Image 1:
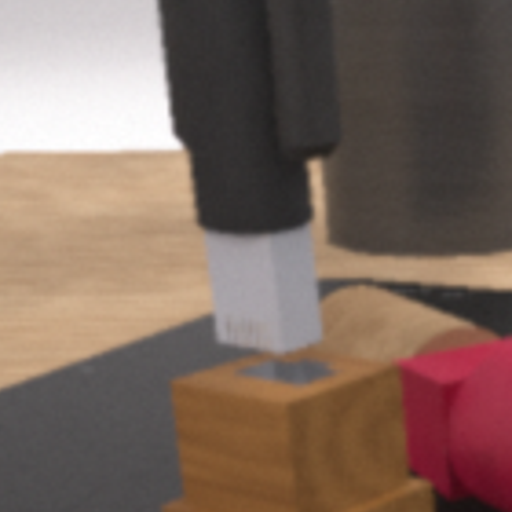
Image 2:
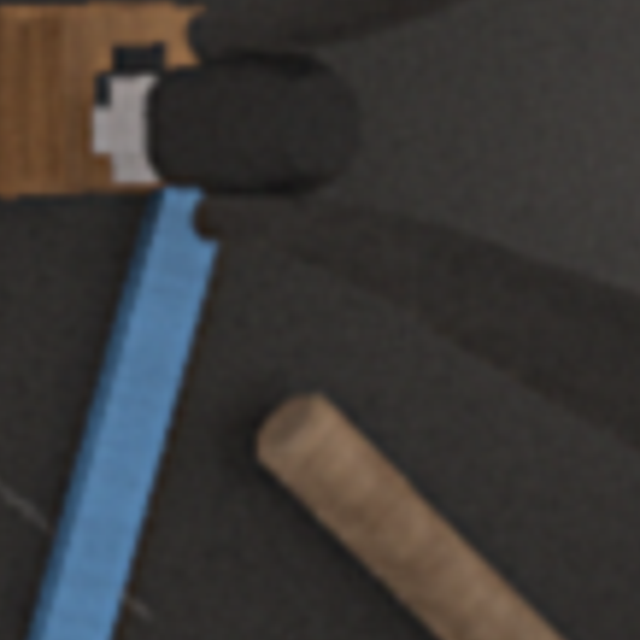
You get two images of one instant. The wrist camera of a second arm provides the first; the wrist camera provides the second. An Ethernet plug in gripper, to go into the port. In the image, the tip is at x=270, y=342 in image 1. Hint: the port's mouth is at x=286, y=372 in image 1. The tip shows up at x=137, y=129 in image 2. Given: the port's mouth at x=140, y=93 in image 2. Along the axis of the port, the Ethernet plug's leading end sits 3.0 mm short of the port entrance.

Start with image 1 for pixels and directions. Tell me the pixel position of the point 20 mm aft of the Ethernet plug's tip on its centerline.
x=252, y=184
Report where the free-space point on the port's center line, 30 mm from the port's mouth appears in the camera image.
x=262, y=130
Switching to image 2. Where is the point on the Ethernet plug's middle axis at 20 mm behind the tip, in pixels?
x=212, y=127
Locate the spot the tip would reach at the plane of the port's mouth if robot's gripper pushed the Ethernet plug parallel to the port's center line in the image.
x=127, y=130
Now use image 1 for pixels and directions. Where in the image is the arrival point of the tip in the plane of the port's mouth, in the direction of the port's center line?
x=272, y=364
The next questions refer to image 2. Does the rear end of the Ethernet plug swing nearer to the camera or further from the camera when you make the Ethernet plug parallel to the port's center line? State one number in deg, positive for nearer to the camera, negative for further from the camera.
1
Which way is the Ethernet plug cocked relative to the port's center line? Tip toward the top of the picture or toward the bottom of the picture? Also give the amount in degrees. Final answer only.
0°
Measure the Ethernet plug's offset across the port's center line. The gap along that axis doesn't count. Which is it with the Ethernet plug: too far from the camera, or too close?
Too close to the camera, 1.8 mm.
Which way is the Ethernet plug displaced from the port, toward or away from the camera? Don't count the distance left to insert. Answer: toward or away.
toward
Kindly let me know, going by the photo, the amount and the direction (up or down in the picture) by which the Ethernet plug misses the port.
Down, 4.2 mm
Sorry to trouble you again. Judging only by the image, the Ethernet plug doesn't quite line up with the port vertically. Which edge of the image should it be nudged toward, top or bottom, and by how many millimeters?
Top, 4.2 mm
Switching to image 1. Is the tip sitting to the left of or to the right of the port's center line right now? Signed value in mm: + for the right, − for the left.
-1.6
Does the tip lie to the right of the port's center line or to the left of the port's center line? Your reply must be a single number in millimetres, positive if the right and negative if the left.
-1.6
